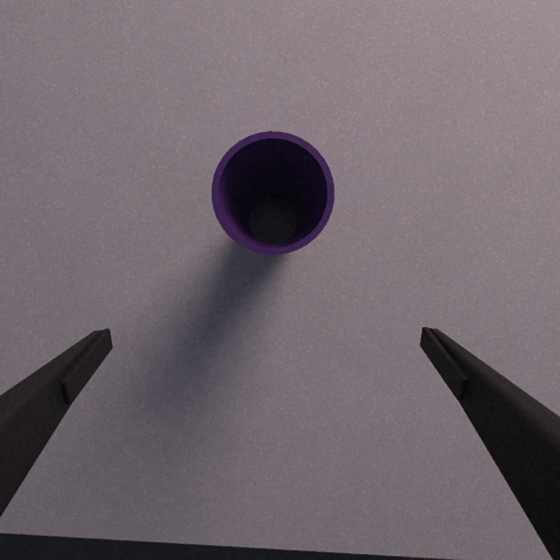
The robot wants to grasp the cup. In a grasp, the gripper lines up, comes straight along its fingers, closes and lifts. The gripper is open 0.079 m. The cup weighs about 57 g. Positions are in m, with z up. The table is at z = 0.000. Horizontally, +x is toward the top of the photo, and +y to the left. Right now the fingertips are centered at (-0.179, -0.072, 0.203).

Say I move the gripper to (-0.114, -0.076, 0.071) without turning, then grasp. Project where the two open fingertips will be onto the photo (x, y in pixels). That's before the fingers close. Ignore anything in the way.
(210, 192) and (343, 192)

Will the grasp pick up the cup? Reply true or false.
true
